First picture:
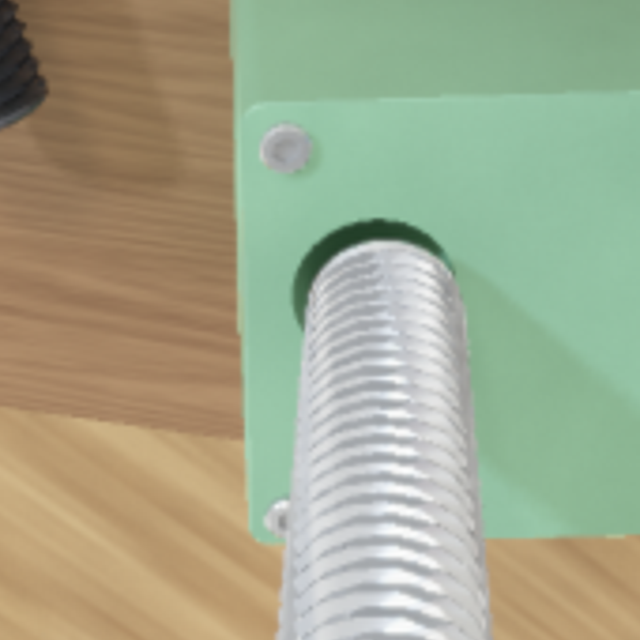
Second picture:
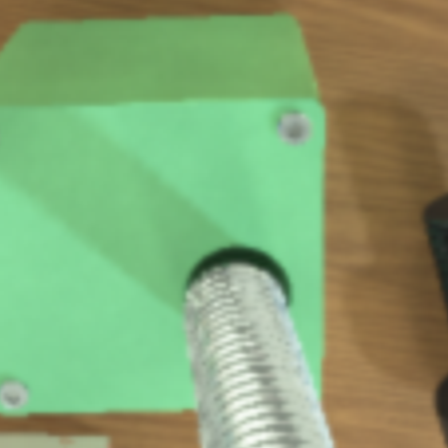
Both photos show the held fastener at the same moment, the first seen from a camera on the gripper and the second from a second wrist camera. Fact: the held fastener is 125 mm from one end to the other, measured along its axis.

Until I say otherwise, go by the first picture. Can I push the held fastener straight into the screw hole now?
Not yet. Tilt the held fastener's back end 5 degrees to the right, pivoting on its leading end. Move the held fastener 1 mm to the left. Then guide it straight in.
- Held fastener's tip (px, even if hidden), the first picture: (385,307)
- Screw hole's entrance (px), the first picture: (374,293)
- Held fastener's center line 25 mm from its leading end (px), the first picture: (384,410)
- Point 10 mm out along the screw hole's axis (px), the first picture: (381,331)
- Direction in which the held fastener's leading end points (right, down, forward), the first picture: [0.09, -0.49, 0.86]
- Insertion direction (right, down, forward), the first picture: [0.00, -0.50, 0.86]
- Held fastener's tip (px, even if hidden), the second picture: (233,307)
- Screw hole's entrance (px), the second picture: (237,294)
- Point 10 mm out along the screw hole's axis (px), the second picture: (238,317)
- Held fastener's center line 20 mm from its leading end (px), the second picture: (245,357)
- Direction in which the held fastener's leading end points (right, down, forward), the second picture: [-0.09, -0.44, 0.89]
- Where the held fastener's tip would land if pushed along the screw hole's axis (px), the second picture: (233,297)
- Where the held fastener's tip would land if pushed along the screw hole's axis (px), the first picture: (381,289)
